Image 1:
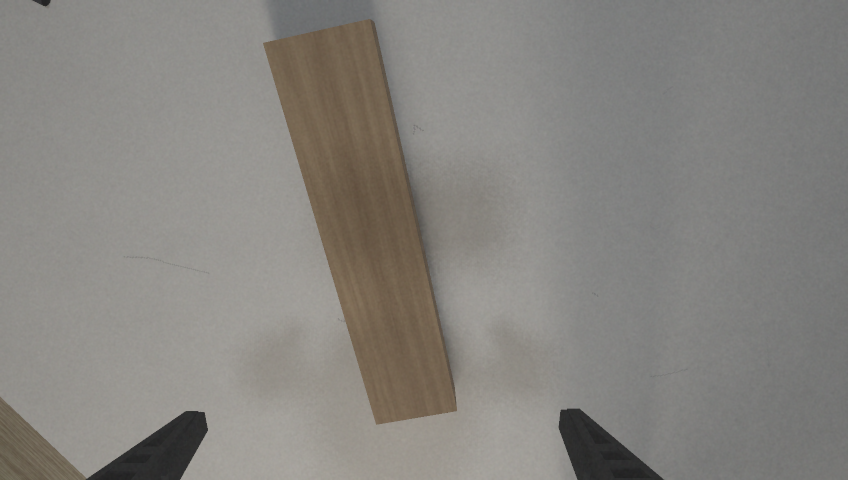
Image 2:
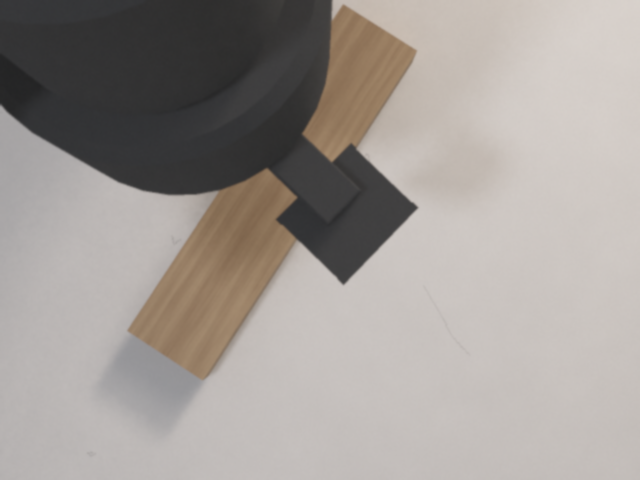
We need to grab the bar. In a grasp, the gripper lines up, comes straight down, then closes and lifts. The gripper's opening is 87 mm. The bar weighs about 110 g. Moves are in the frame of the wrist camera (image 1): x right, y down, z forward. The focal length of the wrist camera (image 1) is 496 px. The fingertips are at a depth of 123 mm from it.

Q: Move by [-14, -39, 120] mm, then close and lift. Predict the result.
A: It's held firmly, and lifts cleanly.

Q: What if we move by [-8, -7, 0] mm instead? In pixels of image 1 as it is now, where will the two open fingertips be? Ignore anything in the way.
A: [176, 392] and [528, 390]

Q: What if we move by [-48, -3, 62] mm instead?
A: [150, 352] and [384, 351]
